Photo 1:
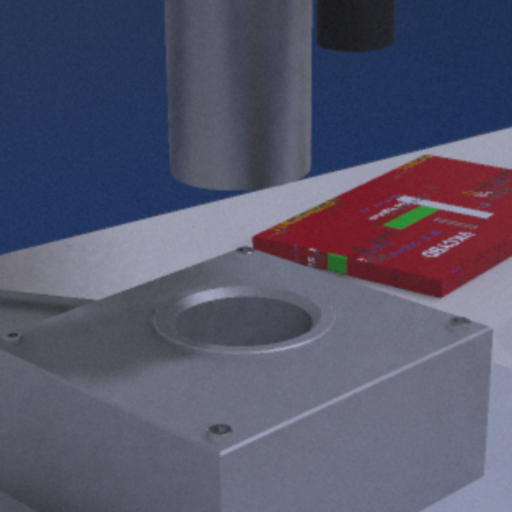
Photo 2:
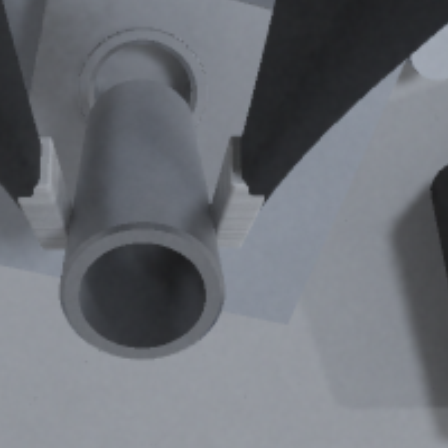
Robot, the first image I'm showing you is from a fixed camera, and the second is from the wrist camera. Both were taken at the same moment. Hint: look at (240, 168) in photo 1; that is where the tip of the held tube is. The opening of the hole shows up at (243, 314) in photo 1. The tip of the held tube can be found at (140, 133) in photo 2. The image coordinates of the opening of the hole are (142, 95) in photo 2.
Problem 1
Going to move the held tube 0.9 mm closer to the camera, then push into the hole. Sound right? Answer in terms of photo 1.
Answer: Yes. It's already straight, so go ahead.
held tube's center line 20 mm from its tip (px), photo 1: (239, 83)
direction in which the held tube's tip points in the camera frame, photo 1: [0.06, 0.90, 0.43]
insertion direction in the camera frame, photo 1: [0.06, 0.90, 0.43]
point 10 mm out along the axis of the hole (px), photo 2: (142, 105)
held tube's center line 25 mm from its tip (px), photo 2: (141, 167)
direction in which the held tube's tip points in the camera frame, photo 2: [-0.02, -0.53, 0.85]
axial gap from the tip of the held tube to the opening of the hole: 36.5 mm
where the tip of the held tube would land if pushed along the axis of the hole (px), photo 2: (140, 93)
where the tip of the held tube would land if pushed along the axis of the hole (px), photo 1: (242, 313)
